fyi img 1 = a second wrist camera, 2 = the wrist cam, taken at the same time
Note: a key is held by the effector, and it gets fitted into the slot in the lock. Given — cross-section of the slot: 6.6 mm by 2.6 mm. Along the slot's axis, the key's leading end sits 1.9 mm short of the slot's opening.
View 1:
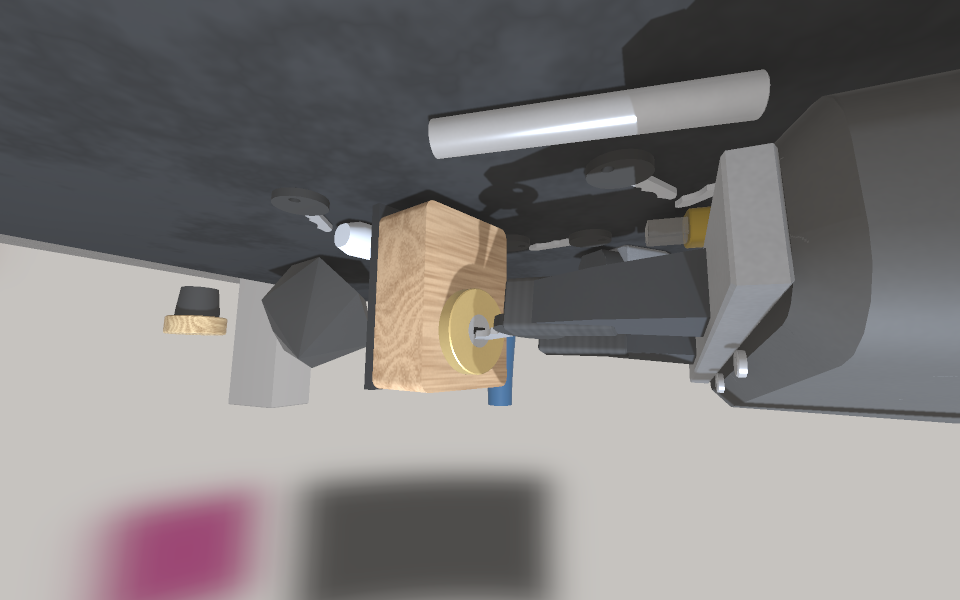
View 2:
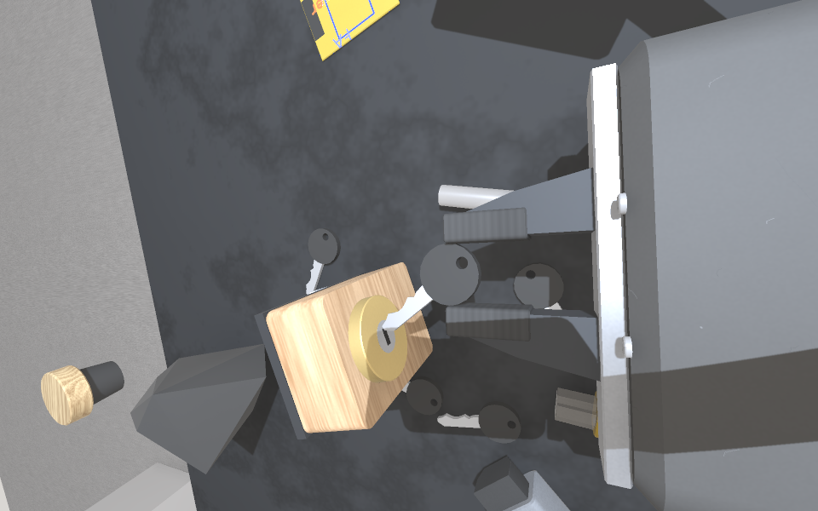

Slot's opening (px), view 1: (479, 330)
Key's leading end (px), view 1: (476, 336)
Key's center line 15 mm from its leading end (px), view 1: (498, 332)
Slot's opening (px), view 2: (386, 336)
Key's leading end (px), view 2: (384, 327)
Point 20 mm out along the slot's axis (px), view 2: (434, 326)
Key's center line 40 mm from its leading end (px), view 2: (467, 259)
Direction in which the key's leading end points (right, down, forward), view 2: [-0.69, 0.63, 0.37]
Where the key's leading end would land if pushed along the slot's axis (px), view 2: (380, 328)
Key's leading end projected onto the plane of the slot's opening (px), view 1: (472, 336)
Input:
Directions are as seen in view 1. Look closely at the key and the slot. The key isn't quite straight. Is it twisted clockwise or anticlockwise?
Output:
clockwise
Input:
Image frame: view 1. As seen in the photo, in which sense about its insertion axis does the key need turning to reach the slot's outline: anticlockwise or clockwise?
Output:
anticlockwise
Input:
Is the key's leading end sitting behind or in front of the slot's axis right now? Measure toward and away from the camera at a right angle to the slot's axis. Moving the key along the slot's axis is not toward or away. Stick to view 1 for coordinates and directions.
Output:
In front
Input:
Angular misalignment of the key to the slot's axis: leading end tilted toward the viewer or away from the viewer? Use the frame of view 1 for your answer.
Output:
Away
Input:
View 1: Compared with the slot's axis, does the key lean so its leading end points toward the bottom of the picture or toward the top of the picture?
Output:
Down
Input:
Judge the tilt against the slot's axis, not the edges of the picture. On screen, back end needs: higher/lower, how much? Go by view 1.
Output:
Lower, 4°
